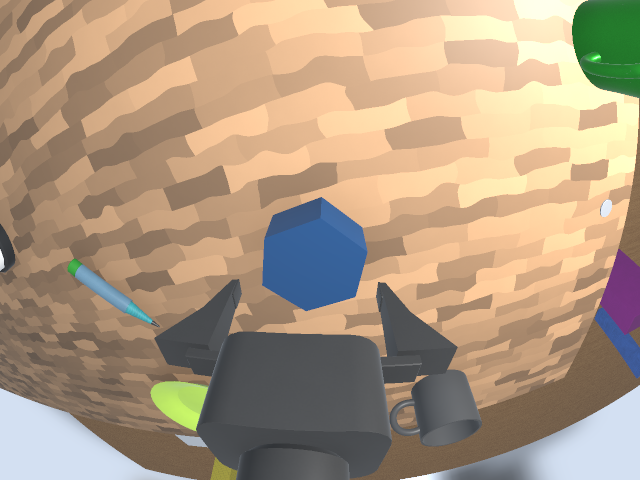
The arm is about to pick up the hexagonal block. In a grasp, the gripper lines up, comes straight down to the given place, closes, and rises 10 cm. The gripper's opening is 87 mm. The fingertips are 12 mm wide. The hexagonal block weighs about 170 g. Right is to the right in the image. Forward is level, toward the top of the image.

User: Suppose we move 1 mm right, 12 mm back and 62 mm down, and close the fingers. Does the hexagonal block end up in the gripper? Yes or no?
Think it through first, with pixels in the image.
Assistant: Open fingertips: [261, 251] and [366, 253]
Their height above the table: 16 mm
Way in: clear.
The fingers overlap it by 23 mm from their tips.
Width at the pads: 77 mm
Once gripped, the pads press on it about 10° from head-on.
Weight: about 170 g
Center of mass: [313, 255], 1 mm horizontally from the middle of where it's gripped
The pads can hold that.
Answer: Yes
